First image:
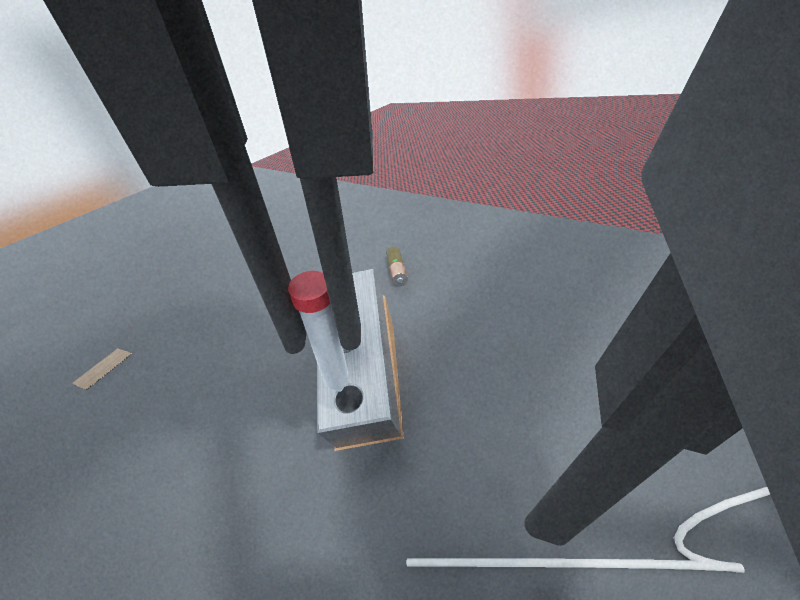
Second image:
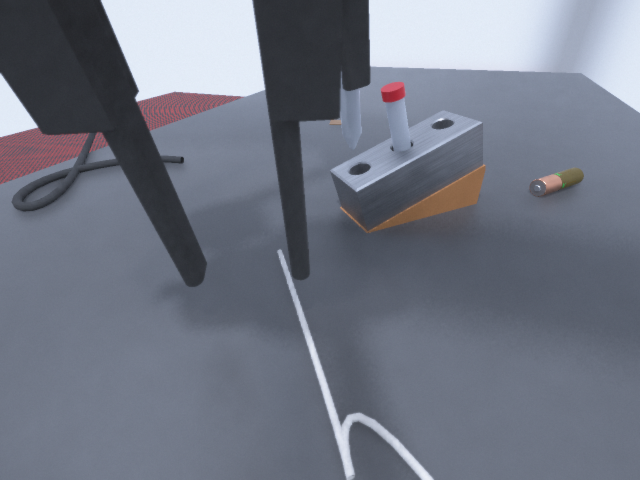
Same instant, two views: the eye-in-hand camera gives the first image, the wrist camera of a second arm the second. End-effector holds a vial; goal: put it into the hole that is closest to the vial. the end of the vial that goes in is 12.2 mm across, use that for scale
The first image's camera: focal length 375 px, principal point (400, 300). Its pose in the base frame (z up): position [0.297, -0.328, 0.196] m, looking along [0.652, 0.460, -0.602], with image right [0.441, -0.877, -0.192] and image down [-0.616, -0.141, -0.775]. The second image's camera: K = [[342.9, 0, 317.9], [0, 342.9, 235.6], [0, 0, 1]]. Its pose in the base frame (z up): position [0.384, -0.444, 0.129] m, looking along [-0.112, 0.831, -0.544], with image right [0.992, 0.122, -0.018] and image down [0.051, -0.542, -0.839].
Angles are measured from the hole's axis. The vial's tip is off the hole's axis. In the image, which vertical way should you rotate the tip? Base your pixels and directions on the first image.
Up
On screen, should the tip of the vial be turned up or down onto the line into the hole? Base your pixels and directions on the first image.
up
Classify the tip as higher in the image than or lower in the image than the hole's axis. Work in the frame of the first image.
lower
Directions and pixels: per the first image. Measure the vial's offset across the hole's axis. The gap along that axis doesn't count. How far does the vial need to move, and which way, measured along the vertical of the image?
0.9 mm toward the top
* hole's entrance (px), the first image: (348, 398)
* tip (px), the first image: (339, 388)
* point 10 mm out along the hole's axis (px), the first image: (343, 391)
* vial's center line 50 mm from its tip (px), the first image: (321, 327)
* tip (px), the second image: (352, 148)
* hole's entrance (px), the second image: (359, 168)
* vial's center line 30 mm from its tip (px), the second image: (349, 104)
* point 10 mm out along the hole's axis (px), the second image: (356, 155)
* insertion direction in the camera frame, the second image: [0.30, 0.73, 0.62]
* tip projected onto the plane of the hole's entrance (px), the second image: (358, 168)
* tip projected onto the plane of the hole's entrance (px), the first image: (348, 399)
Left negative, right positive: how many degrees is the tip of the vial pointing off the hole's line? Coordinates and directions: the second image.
-9.8°
